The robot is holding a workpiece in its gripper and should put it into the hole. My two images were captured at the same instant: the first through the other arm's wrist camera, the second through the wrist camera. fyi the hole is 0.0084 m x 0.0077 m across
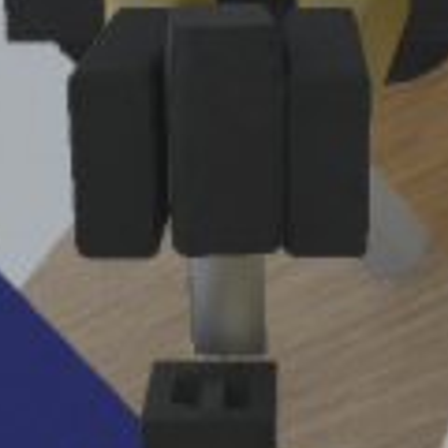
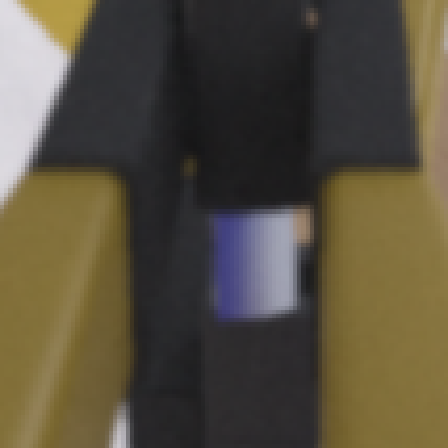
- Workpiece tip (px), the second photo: (254, 295)
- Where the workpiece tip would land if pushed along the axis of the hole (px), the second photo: (254, 315)
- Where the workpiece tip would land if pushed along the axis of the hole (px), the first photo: (227, 360)
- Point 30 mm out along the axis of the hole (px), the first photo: (204, 96)
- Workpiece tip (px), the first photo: (227, 342)
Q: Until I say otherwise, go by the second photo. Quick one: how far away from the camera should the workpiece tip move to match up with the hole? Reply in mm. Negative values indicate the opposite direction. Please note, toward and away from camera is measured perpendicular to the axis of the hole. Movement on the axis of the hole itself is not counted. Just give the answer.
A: +6.5
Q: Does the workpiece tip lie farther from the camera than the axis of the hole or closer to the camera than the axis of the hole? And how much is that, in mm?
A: Closer, 6.5 mm
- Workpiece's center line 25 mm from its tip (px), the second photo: (247, 46)
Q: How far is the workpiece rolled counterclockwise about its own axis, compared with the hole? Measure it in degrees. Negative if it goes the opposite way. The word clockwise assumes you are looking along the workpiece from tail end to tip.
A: +7
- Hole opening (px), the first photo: (211, 388)
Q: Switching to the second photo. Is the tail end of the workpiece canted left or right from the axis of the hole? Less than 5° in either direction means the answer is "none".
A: none
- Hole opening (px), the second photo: (270, 277)
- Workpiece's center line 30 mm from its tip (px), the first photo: (221, 57)
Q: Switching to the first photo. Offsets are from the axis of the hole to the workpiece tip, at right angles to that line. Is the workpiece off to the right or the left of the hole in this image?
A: The right
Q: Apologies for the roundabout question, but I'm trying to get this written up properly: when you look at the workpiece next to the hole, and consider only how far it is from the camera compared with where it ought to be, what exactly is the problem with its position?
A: It's too far from the camera
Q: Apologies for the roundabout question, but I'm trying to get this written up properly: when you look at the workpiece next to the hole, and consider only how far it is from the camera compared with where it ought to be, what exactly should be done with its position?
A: Move it closer to the camera
